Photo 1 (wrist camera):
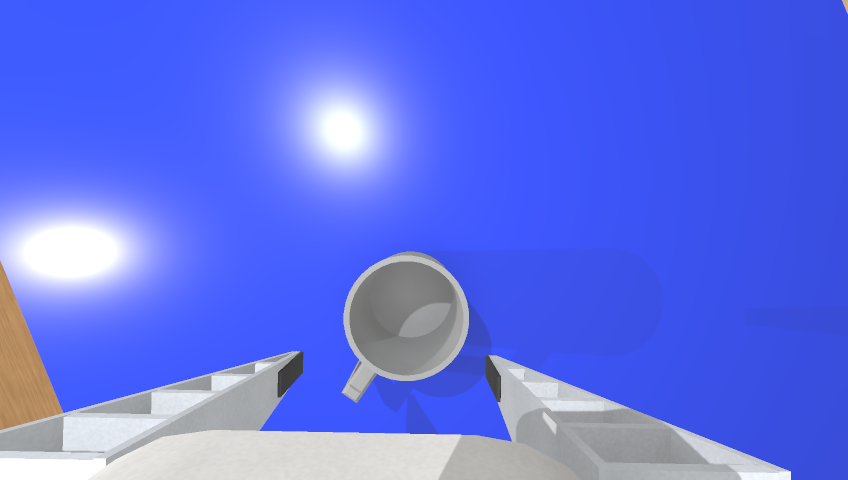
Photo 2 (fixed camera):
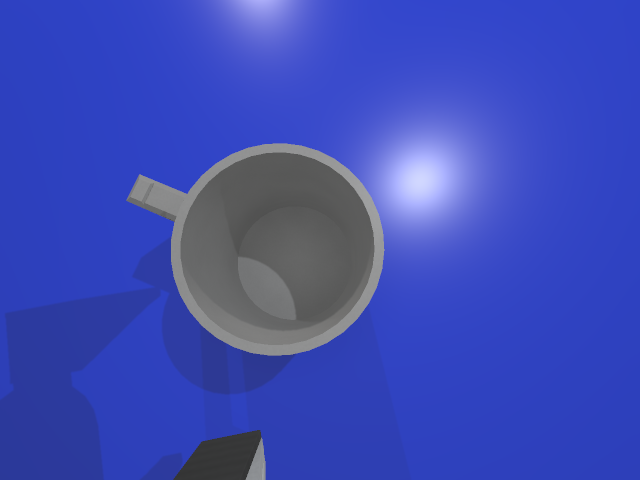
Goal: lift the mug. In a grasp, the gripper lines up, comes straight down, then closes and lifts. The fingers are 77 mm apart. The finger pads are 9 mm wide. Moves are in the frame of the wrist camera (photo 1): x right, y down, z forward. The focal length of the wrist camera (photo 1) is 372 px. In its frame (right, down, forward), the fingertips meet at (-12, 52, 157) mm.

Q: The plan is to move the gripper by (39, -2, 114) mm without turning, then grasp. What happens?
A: It's held firmly, and lifts cleanly.
